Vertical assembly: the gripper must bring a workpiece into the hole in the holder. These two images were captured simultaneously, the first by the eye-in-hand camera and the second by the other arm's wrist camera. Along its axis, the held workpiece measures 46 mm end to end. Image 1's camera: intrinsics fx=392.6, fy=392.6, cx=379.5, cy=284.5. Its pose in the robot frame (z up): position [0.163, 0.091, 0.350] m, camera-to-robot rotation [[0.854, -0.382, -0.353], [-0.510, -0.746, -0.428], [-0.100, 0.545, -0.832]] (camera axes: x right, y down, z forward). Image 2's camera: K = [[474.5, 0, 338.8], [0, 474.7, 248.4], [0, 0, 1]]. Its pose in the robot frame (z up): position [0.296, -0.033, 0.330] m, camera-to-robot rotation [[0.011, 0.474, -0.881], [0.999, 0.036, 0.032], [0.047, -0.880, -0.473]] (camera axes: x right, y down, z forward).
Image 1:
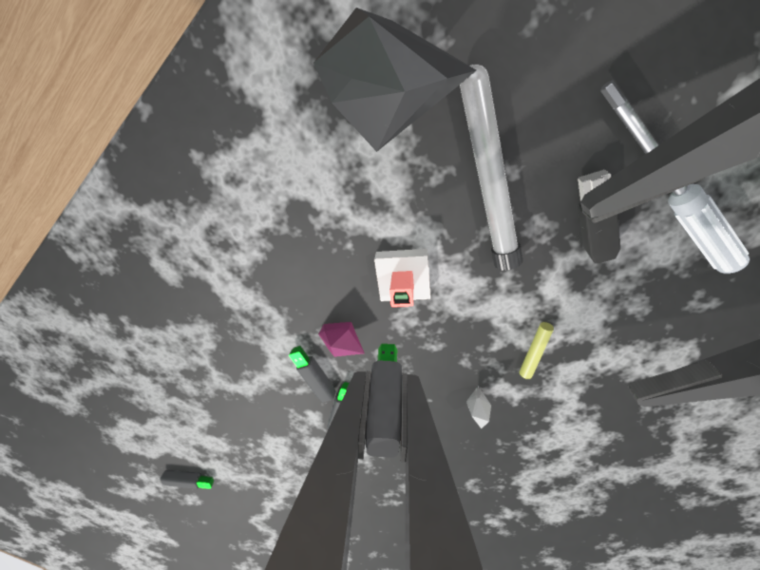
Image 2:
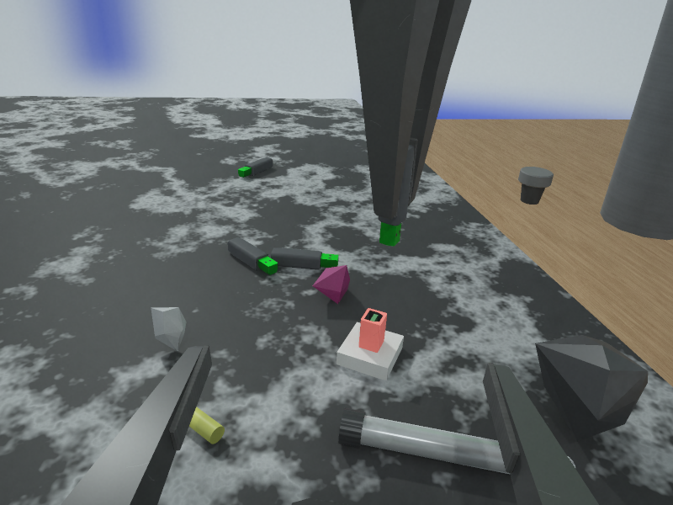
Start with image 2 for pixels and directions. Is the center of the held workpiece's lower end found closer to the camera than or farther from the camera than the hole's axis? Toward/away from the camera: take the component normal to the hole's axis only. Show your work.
Image 2: tip at x=389, y=241, hole at x=374, y=316
Image 1: tip at x=387, y=349, hole at x=401, y=297
Let g be the gap along the axis, d the offset away from image 2's camera, and s the offset to the right in image 2
s ≈ 3.9 mm
In image 2 it looks 35.6 mm out along the axis: 0.81 g + 0.59 d - 0.01 s = 35.6
In image 1 it looks -3.6 mm across the axis (right is positive): -0.9 d - 0.43 s = -3.6
Solving: g = 42.4 mm, d = 2.1 mm
Answer: Farther

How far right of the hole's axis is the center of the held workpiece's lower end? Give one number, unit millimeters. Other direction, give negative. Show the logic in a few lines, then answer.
Tip at x=389, y=241, hole at x=374, y=316
Gap along the axis ≈ 42.4 mm
Pushed straight in, it lands at x=381, y=314
Its miss has a component of 7.5 px right
Scale that way ≈ 1.96 px/mm
Offset = 7.5 / 1.96 = 3.8 mm
Answer: 3.8
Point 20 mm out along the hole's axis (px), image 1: x=399, y=322
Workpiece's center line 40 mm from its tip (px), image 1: x=383, y=430
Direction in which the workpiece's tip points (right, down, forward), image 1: [0.05, -0.54, 0.84]
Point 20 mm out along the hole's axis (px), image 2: x=377, y=283
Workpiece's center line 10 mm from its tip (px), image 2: x=391, y=223
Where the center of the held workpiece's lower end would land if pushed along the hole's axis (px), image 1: x=394, y=293

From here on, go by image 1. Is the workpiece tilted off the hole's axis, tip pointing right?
No

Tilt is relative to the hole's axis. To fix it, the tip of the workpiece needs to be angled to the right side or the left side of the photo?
It needs to be angled to the right side.

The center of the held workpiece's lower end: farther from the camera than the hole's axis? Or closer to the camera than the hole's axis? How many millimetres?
Closer, 2.5 mm
